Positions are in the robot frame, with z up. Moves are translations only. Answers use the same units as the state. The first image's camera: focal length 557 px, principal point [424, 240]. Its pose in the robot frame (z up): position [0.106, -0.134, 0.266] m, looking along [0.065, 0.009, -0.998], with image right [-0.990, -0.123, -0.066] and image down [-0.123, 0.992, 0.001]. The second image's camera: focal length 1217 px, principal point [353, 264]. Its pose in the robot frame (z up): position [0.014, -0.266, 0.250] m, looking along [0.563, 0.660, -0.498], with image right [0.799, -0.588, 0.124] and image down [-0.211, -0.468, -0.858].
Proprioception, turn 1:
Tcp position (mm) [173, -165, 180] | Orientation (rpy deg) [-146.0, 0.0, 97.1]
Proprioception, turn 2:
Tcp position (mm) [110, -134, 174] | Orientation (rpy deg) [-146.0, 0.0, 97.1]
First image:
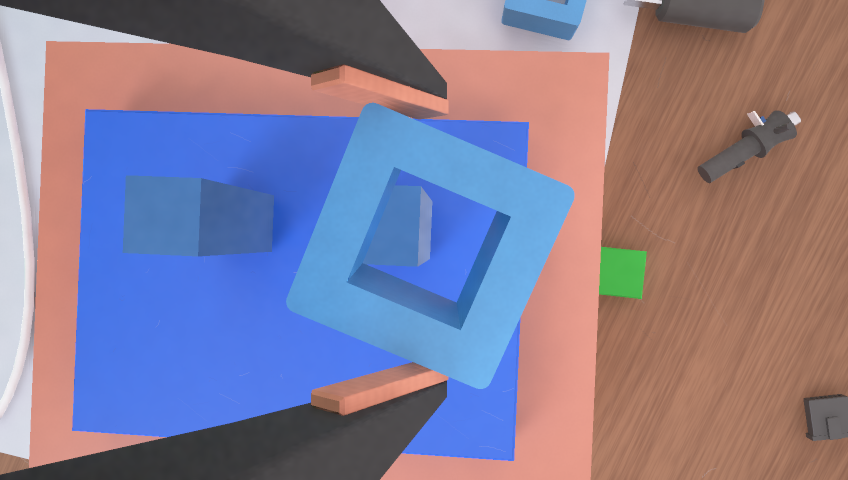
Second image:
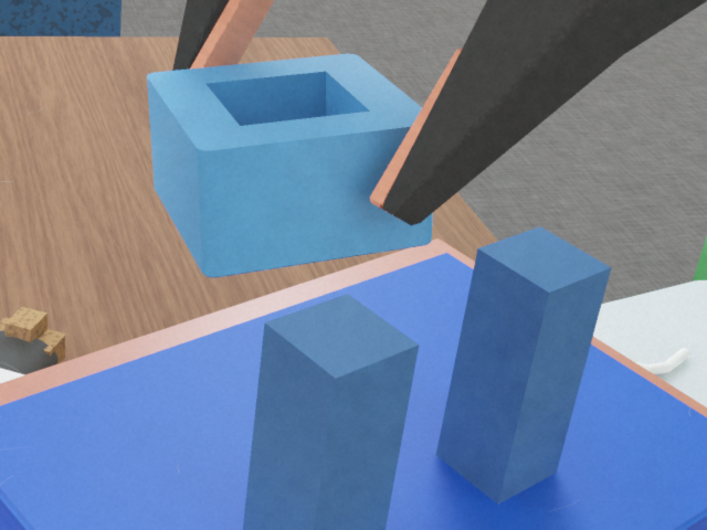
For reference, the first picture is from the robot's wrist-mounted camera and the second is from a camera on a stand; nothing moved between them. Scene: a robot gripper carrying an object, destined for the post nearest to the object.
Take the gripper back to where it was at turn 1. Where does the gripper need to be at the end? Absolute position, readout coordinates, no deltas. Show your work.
Now at [110, -134, 174]
Move by [63, -31, 6]
x: 110 + 63 = 173
y: -134 - 31 = -165
z: 174 + 6 = 180
Answer: [173, -165, 180]
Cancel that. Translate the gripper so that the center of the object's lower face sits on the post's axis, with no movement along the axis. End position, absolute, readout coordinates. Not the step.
[123, -135, 174]
